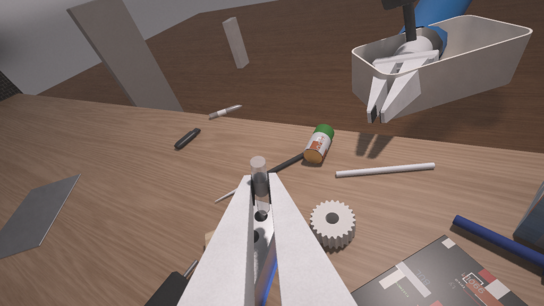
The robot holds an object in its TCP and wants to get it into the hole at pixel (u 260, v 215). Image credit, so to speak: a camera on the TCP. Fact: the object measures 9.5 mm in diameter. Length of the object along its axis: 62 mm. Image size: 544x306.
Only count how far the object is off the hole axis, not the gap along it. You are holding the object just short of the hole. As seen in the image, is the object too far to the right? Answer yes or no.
Yes
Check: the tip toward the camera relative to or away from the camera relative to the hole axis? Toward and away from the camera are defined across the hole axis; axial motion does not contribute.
Toward
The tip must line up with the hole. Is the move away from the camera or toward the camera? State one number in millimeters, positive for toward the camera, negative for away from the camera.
-8.4
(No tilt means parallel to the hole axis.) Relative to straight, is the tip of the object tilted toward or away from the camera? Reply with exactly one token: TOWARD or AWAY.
AWAY
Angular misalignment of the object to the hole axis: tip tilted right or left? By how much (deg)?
1.0 degrees left
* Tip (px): [264, 214]
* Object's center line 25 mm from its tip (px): [262, 196]
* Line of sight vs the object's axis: 29.9 degrees
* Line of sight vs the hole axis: 31.6 degrees
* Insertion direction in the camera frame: [0.06, 0.70, 0.71]
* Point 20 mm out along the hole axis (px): [258, 202]
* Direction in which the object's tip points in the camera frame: [0.03, 0.68, 0.73]
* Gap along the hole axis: 15.2 mm
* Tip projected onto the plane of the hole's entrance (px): [266, 223]
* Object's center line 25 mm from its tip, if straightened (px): [261, 195]
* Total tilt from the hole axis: 2.2 degrees
